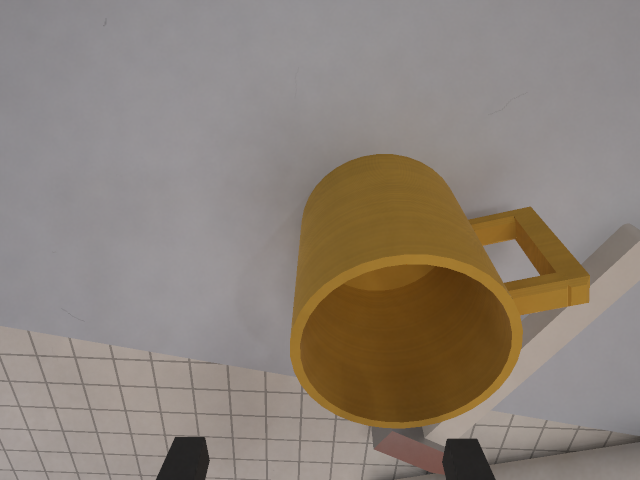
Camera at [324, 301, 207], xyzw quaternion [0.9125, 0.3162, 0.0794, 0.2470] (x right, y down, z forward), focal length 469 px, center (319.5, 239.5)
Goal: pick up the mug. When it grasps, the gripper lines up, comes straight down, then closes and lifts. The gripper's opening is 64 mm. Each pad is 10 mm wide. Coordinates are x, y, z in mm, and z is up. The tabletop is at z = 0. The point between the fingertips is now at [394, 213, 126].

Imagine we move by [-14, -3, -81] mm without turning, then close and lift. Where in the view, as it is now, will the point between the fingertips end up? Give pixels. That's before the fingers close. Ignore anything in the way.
[294, 265]

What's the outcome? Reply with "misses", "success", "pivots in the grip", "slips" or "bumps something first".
success

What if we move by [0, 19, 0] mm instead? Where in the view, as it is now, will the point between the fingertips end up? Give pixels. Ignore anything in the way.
[372, 412]

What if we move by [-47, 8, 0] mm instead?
[188, 352]

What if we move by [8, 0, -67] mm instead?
[341, 309]

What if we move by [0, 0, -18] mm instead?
[326, 397]

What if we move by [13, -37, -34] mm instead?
[291, 433]
